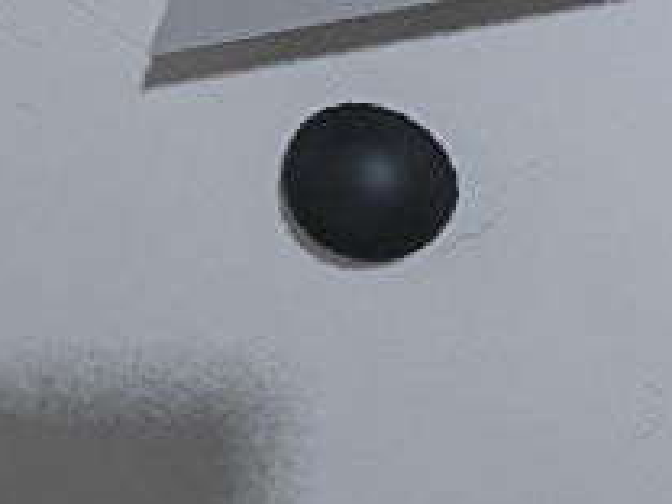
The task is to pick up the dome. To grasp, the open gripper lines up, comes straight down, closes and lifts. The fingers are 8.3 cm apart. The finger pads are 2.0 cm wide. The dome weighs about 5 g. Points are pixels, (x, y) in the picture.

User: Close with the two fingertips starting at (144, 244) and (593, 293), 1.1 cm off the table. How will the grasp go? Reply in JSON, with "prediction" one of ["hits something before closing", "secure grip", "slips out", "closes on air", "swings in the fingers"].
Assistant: {"prediction": "slips out"}
